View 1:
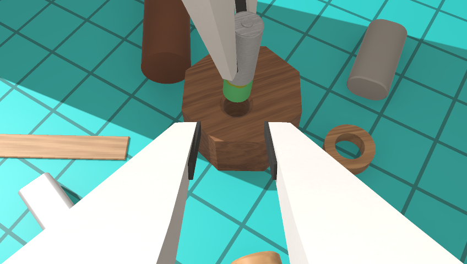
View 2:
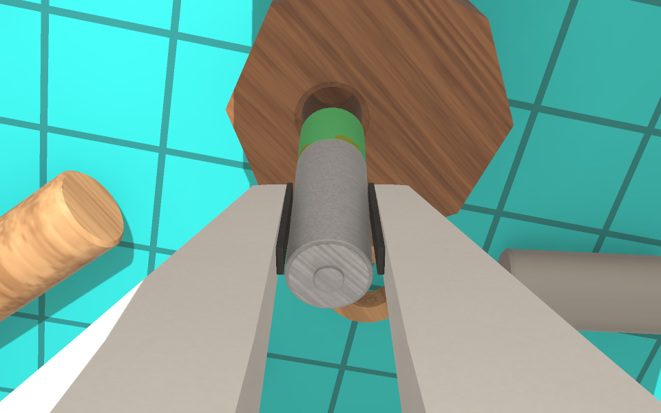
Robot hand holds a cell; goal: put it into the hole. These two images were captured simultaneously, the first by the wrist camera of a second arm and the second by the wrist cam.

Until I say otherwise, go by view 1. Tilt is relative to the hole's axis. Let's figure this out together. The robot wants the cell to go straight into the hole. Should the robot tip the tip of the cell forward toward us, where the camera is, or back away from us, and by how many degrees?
Forward toward us, 3 degrees.
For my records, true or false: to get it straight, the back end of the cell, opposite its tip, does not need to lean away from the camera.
False
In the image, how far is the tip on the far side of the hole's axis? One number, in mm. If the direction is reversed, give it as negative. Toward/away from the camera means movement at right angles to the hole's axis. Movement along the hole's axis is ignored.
0.0
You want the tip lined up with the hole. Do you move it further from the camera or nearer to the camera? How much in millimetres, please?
0.0 mm
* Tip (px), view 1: (236, 90)
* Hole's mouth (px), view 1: (236, 103)
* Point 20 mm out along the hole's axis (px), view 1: (236, 80)
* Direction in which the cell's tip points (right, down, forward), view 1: [-0.08, 0.46, 0.89]
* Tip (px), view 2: (332, 136)
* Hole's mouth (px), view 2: (332, 118)
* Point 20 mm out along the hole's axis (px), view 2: (331, 149)
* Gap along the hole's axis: 11.5 mm
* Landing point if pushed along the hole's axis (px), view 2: (332, 119)
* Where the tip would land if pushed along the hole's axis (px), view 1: (236, 103)
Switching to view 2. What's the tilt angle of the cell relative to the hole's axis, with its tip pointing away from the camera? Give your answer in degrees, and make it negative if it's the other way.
-6
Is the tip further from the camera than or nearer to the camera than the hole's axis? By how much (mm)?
Further, 0.1 mm
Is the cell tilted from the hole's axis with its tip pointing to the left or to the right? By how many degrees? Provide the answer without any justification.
Right, 1 degree
